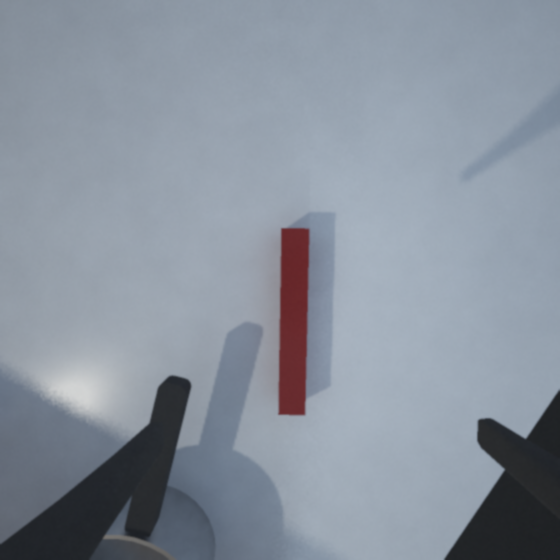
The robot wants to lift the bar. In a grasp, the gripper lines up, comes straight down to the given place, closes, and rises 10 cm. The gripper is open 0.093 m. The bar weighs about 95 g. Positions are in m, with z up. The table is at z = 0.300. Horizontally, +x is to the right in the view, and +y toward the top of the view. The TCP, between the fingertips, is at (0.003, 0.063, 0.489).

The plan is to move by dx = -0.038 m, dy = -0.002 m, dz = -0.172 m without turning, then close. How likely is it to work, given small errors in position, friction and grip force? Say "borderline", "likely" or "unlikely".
borderline
